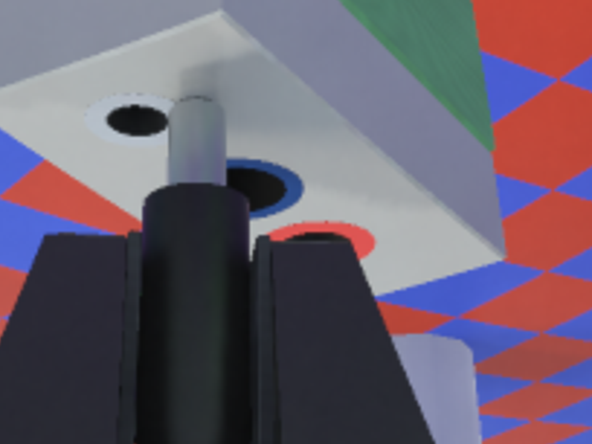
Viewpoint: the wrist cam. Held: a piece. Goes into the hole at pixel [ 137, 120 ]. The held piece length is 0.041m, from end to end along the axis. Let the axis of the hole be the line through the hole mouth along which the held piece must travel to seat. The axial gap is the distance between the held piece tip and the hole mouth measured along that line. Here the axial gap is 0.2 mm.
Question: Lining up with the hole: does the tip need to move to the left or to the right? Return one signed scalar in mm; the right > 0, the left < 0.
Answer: -5.8
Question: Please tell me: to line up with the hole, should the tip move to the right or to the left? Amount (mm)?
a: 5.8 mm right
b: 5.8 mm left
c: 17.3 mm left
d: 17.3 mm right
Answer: b
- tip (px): [197, 106]
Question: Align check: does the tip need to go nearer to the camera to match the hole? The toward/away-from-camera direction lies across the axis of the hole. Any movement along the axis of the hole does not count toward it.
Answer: no
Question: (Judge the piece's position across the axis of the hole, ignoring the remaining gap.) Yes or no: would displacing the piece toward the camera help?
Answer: No
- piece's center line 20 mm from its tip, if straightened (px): [194, 294]
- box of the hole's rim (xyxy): [105, 104, 169, 136]
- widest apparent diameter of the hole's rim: 63 px
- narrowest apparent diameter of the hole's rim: 32 px
